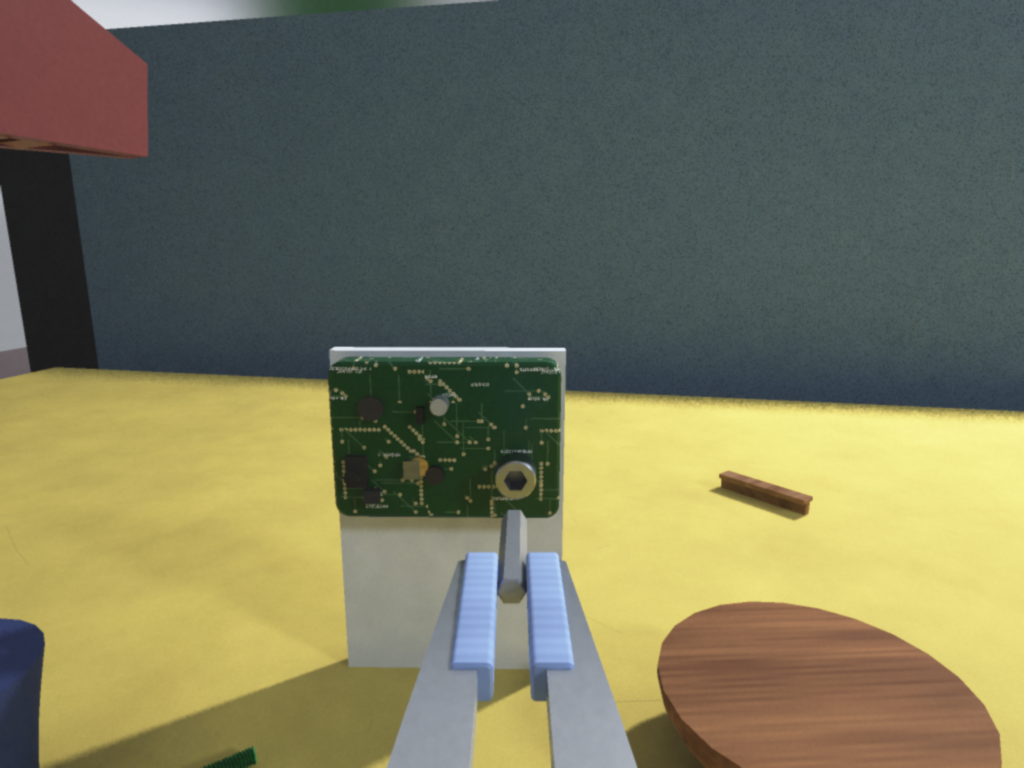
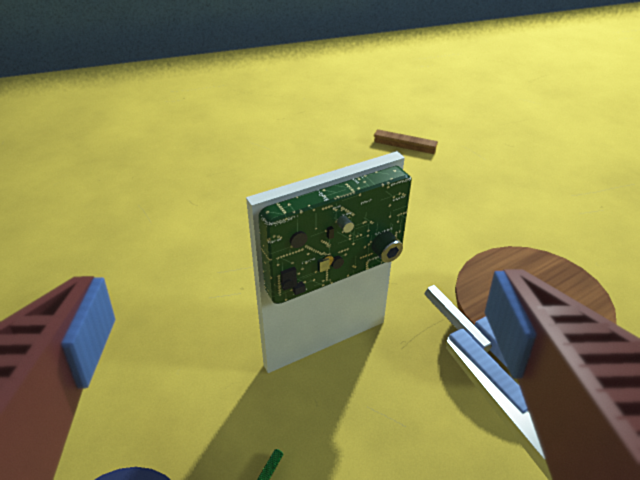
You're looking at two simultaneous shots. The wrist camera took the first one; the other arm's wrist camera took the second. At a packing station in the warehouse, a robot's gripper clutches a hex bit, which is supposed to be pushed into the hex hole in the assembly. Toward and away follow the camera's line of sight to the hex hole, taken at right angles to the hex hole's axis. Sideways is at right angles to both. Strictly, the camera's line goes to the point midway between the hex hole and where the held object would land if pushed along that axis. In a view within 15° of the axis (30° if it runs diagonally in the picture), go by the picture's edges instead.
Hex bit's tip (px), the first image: [514, 519]
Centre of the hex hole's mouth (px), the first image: [515, 480]
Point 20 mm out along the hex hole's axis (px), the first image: [514, 508]
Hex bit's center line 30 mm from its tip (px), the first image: [511, 580]
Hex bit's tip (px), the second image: [429, 290]
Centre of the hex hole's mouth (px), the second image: [392, 252]
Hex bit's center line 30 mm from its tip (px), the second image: [478, 341]
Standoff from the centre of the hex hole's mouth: 26.7 mm
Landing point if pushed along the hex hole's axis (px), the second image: [392, 252]
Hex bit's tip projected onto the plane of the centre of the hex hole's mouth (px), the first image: [515, 480]
